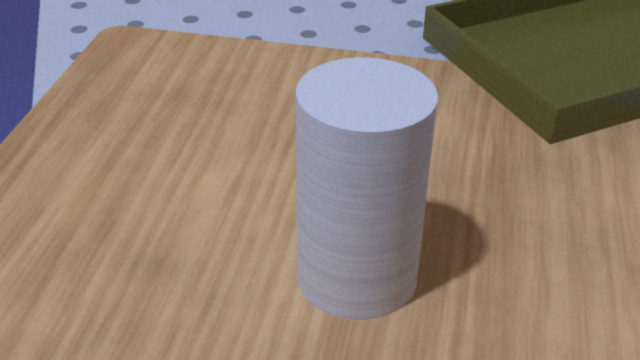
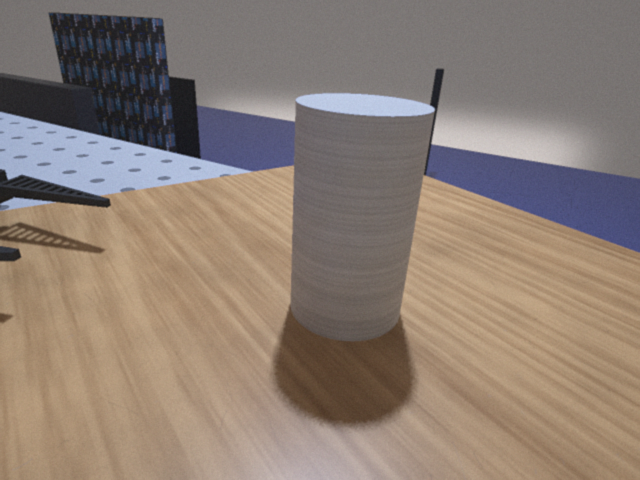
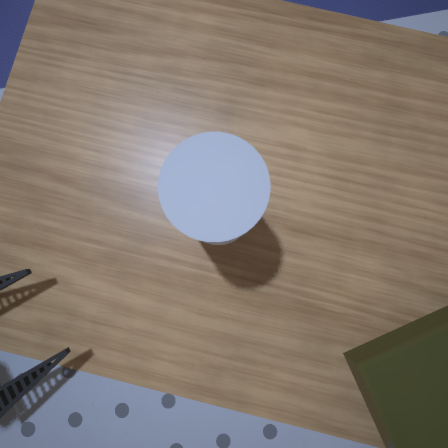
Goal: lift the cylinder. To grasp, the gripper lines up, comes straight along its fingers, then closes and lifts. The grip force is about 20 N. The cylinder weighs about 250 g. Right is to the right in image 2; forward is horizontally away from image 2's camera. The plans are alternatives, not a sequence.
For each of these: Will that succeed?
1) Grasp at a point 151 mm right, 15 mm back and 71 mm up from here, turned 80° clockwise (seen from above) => Yes
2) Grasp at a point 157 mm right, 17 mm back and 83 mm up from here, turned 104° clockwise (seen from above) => No
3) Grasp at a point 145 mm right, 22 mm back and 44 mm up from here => Yes
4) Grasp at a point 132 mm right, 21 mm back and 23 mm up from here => No
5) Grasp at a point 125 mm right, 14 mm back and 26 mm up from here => No
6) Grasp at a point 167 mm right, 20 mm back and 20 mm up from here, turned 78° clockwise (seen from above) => No
